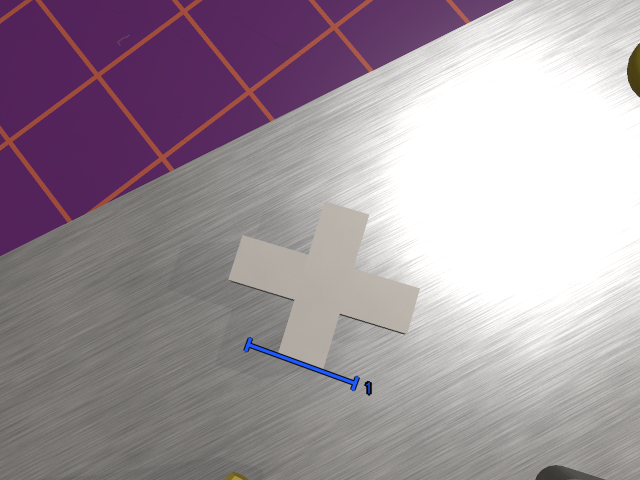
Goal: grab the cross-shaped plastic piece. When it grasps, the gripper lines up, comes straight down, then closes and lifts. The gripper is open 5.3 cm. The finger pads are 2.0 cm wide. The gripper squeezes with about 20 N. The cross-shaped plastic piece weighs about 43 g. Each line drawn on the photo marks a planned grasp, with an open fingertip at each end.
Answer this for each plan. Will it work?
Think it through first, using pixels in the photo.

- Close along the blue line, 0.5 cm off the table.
Open fingertips: (248, 344) and (355, 383)
Way in: clear.
The fingers overlap it by 1.1 cm from their tips.
Width at the pads: 2.1 cm
Once gripped, the pads press on it head-on.
Weight: about 43 g
Center of mass: (324, 285), 3.4 cm horizontally from the middle of where it's gripped
The pads can hold that.
Answer: Yes.
